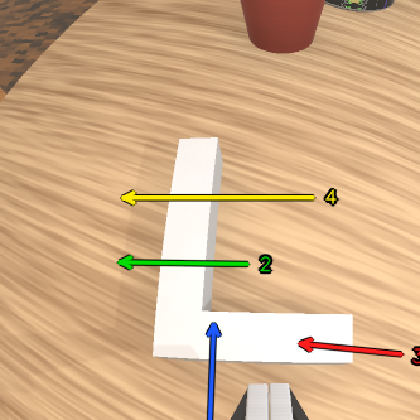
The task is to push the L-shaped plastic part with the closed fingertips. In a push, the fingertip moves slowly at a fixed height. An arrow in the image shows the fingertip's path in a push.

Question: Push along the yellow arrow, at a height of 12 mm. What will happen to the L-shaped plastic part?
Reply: It slides, and turns counterclockwise by about 45° (seen from above).
